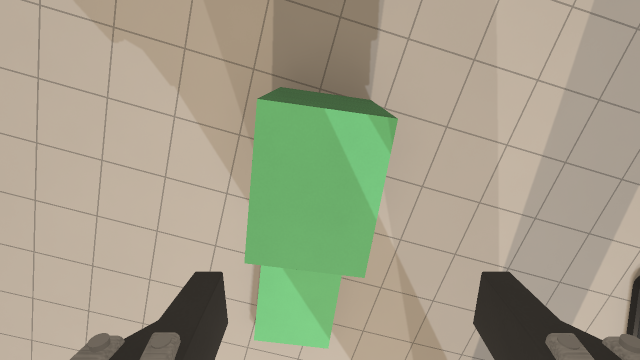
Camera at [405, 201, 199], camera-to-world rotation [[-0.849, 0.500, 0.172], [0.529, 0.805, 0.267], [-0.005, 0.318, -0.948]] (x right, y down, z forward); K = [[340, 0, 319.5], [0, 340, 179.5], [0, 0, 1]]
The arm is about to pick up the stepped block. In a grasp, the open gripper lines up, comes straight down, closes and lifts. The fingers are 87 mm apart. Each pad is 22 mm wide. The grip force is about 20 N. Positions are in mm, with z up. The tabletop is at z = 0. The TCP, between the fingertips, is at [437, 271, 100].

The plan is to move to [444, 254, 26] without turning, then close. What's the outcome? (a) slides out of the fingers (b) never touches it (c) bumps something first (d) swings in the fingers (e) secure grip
e

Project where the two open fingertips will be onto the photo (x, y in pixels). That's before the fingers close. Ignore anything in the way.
[232, 193] and [392, 193]

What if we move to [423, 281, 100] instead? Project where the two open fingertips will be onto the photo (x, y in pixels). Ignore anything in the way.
[275, 301] and [527, 301]
